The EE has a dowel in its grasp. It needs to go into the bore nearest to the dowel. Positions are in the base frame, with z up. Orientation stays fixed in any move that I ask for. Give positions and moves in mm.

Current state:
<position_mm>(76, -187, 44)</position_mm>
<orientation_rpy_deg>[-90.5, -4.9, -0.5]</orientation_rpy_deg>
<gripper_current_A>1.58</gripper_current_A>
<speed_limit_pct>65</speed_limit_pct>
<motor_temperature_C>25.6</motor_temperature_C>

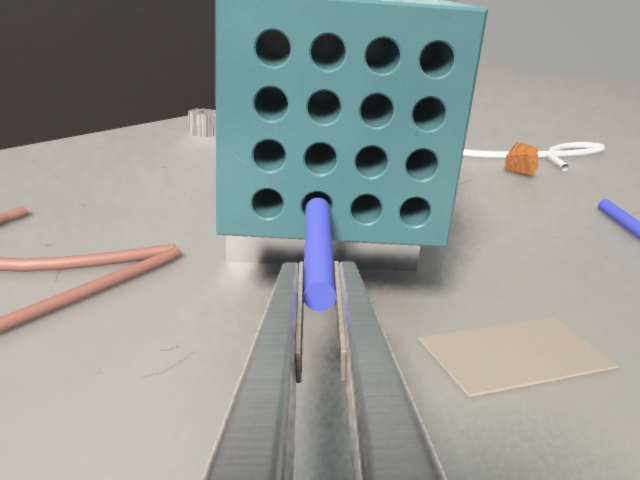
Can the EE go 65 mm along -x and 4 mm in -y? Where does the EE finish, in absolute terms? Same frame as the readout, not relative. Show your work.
Now at (76, -187, 44)
Move by (-65, -4, 0)
x: 76 - 65 = 11
y: -187 - 4 = -191
z: 44 + 0 = 44
So: (11, -191, 44)
